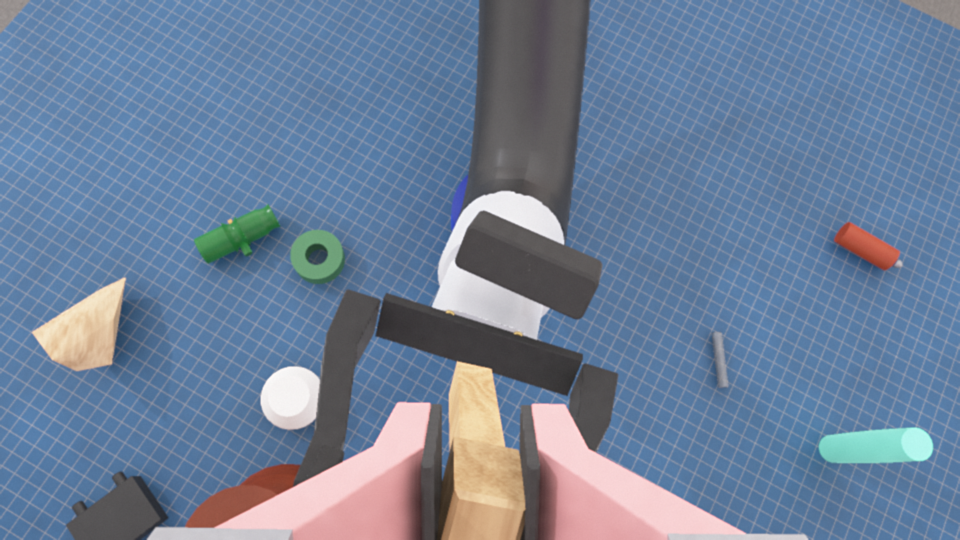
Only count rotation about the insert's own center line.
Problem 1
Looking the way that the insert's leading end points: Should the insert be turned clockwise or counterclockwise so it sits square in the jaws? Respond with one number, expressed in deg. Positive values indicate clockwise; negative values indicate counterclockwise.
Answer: -13

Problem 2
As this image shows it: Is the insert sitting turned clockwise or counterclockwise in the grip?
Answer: clockwise
